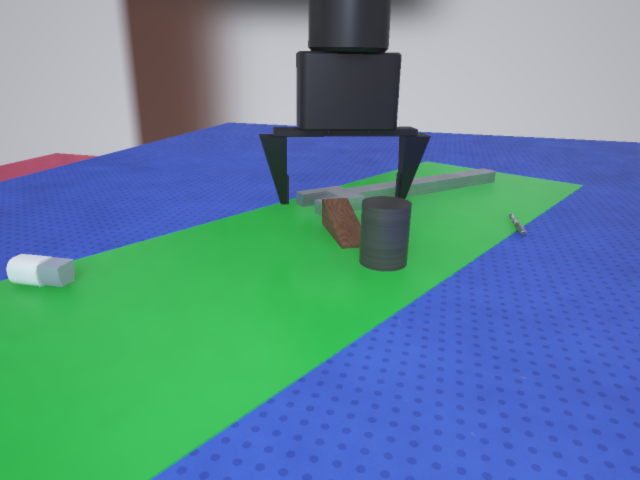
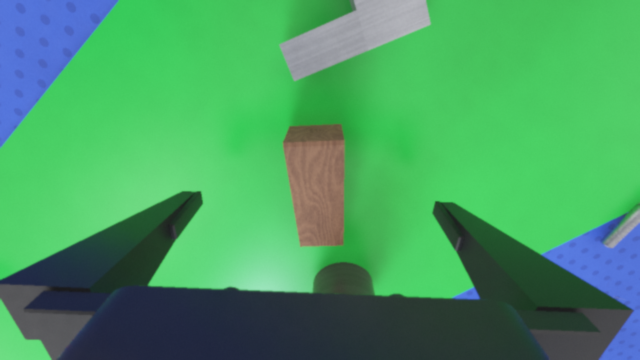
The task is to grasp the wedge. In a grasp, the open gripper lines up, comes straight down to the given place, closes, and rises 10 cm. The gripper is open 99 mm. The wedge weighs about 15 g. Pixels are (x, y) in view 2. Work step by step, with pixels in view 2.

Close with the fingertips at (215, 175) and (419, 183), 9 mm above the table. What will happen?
Way in: clear.
The fingers overlap it by 10 mm from their tips.
Width at the pads: 25 mm
Once gripped, the pads press on it about 5° from head-on.
Weight: about 15 g
Center of mass: (317, 181), 1 mm horizontally from the middle of where it's gripped
The pads can hold that.
Answer: It's held firmly, and lifts cleanly.
